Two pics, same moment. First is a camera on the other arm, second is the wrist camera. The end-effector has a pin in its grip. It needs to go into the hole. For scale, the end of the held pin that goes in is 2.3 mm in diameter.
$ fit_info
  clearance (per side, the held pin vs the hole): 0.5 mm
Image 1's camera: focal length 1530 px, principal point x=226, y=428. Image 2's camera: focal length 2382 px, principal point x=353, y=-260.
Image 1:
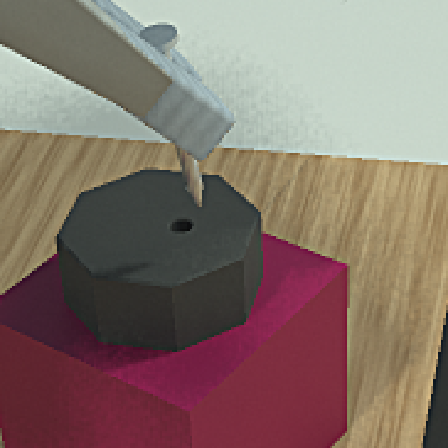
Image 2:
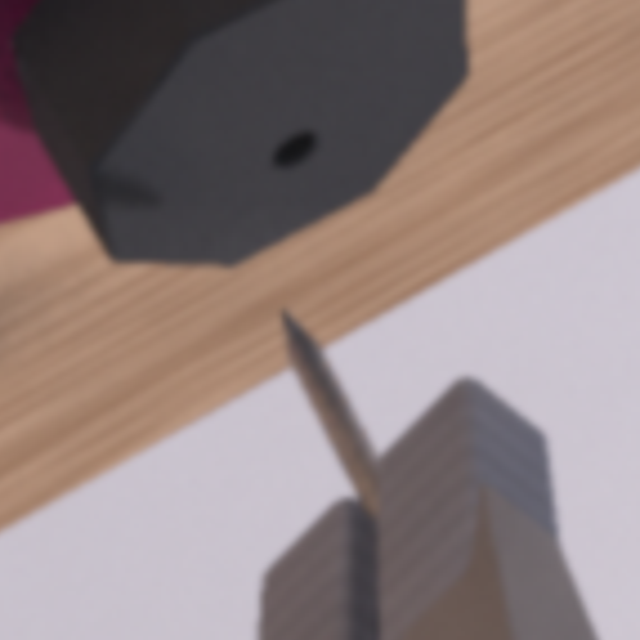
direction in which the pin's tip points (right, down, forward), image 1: [0.18, 0.67, 0.72]
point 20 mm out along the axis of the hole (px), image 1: x=170, y=99
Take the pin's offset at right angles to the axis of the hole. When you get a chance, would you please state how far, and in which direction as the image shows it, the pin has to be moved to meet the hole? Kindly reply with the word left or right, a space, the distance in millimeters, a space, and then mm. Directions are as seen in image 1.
left 2.7 mm
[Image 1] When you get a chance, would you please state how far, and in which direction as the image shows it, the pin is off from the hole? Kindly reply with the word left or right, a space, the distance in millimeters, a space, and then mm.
right 2.7 mm
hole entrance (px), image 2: x=295, y=150
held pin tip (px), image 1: x=199, y=206
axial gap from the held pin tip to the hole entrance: 7.2 mm
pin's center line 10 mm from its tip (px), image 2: x=346, y=434
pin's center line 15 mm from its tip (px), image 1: x=176, y=114
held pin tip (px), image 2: x=282, y=310
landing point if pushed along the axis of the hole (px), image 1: x=202, y=250
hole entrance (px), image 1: x=180, y=225
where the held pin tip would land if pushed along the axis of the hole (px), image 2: x=228, y=225
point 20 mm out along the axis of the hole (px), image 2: x=459, y=395
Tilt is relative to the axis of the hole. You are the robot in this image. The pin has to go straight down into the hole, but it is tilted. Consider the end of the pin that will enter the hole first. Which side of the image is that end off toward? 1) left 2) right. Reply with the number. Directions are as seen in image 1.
2
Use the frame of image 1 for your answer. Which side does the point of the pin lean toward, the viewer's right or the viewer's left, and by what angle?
The viewer's right, 8°
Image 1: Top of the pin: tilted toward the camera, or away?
Toward
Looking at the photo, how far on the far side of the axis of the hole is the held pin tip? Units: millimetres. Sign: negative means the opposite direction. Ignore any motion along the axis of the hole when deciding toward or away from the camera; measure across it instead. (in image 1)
-6.4
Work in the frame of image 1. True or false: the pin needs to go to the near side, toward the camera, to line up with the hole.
False
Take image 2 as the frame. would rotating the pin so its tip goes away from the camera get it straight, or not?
no
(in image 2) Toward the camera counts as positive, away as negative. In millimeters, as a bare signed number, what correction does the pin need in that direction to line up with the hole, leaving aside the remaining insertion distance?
3.2
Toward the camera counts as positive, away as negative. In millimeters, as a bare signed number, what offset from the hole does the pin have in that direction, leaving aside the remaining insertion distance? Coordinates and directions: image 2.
-3.2
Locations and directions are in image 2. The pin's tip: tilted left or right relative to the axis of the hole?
right
